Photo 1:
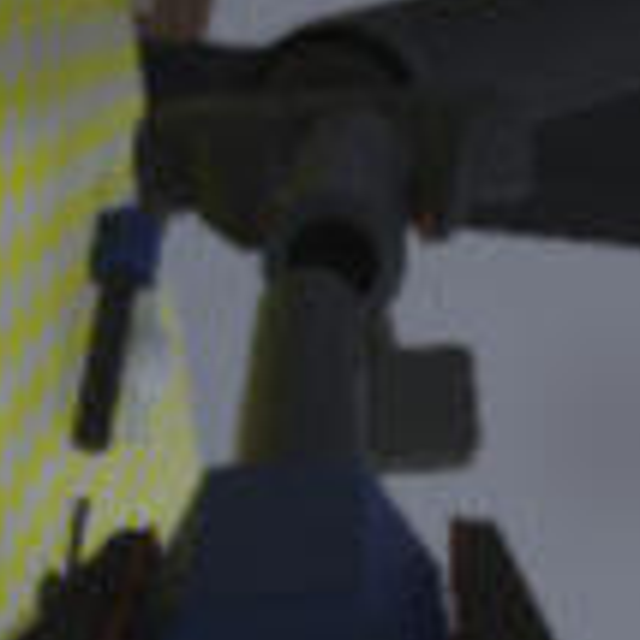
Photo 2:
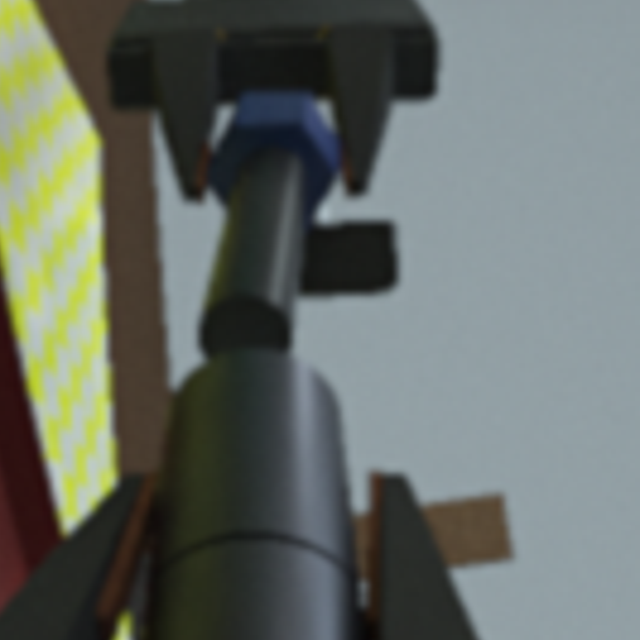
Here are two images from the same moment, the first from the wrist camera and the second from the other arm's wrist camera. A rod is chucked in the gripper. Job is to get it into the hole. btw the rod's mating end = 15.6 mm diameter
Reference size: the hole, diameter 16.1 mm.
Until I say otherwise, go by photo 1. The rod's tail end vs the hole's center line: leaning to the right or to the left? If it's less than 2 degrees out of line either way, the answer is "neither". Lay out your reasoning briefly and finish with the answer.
Tip at (308, 317)
50 mm back along its center line: (299, 465)
If it were straight, that would be at (273, 465)
The difference has a component of 25.2 px to the right
At about 8.62 px/mm, that's 25.2 / 8.62 = 2.9 mm
Its tail end leans asin(2.9 / 50) = 3° that way, so its tip points to the left
=> Right
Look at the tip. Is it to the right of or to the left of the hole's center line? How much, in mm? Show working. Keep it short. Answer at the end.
Tip at (308, 317), hole at (332, 263)
Gap along the axis ≈ 27.8 mm
Pushed straight in, it lands at (322, 260)
Its miss has a component of 10.5 px to the left
Scale that way ≈ 6.02 px/mm
Offset = 10.5 / 6.02 = 1.7 mm
=> Left, 1.7 mm
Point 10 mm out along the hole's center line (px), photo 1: (328, 282)
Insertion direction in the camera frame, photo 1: [-0.04, -0.53, 0.85]
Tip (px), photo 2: (245, 337)
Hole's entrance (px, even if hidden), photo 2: (254, 426)
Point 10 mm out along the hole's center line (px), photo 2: (254, 389)
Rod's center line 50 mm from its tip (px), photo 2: (263, 220)
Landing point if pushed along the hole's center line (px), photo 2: (242, 430)
